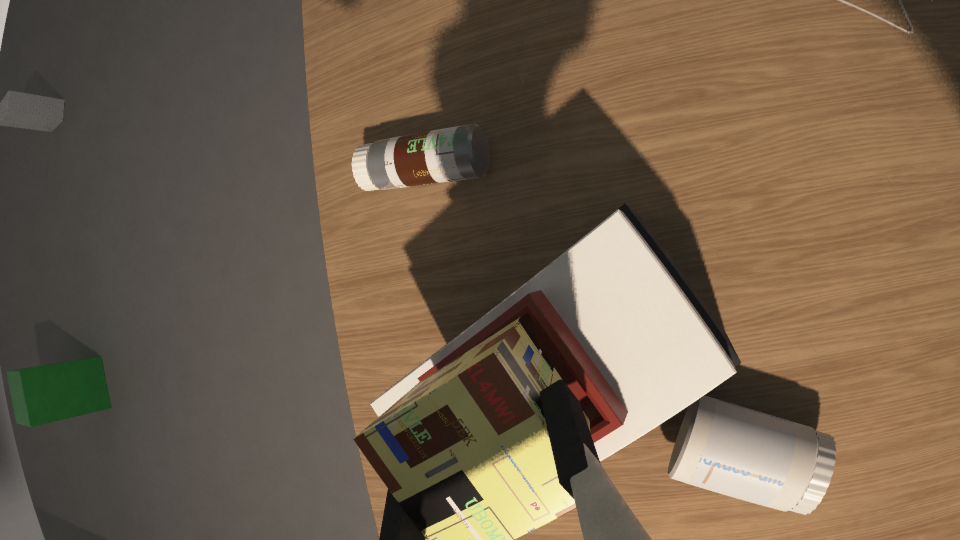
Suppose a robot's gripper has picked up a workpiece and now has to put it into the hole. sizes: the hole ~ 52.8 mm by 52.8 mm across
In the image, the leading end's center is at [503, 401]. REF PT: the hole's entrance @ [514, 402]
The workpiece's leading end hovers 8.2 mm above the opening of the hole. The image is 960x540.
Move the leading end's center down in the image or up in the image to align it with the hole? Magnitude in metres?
0.0023 m down

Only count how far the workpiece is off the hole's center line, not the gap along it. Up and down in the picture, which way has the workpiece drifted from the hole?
Up

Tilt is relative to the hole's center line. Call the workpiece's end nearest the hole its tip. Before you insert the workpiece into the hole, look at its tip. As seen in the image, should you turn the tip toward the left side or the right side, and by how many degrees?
The right side, 11.7 degrees

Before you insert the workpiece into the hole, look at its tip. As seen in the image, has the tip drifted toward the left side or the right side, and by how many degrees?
The left side, 11.7 degrees

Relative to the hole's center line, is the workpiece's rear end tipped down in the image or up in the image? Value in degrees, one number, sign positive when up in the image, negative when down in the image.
-0.6

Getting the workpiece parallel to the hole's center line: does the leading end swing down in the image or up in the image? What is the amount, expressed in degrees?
0.6° down

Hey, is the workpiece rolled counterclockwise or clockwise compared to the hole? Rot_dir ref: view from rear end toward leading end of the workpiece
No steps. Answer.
Clockwise

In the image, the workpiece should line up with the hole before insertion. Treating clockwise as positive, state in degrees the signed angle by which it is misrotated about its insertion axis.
+3.7°
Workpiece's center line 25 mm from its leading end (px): [493, 422]
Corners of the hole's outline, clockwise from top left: [432, 382], [526, 312], [603, 421], [502, 482]
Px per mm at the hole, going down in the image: 2.3
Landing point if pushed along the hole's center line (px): [510, 396]
